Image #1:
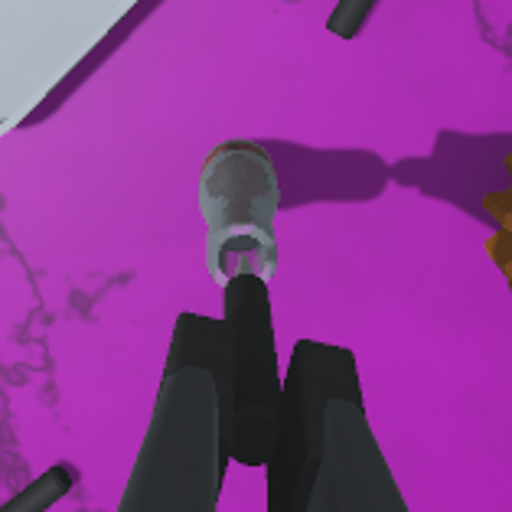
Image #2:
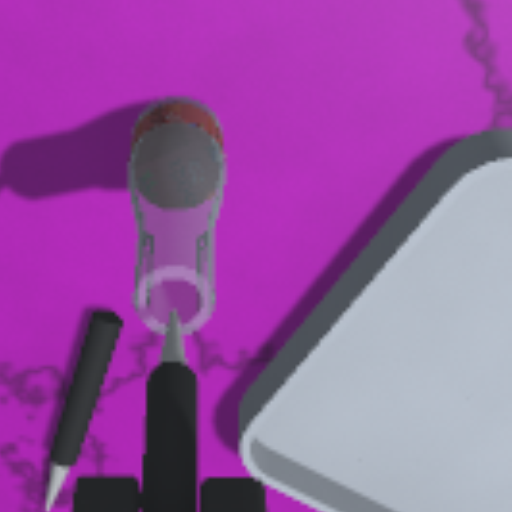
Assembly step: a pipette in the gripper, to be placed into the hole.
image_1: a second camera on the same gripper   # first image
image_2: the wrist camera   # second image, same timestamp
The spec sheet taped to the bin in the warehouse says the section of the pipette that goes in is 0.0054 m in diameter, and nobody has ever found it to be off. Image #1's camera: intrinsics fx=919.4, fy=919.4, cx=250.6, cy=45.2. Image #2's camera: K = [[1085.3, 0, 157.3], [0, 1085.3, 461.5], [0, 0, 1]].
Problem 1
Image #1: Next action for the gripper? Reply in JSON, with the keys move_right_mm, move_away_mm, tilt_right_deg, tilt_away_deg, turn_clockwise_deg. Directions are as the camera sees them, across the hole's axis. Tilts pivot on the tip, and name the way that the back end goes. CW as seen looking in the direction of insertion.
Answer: {"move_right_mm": -0.3, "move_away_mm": 1.0, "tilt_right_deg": 0, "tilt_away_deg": 0, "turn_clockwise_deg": 0}
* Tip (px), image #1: (243, 255)
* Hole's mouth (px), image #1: (242, 258)
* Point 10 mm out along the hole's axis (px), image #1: (243, 276)
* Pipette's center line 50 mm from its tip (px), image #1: (250, 372)
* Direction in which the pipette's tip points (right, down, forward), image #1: [-0.03, -0.11, 0.99]
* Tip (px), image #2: (173, 311)
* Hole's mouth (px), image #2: (173, 302)
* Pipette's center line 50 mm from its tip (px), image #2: (169, 505)
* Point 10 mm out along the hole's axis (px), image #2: (173, 334)
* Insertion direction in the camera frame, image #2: [0.02, -0.65, 0.76]
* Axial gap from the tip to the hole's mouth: 1 mm
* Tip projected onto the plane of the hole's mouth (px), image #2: (174, 307)
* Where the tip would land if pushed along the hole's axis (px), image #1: (243, 253)
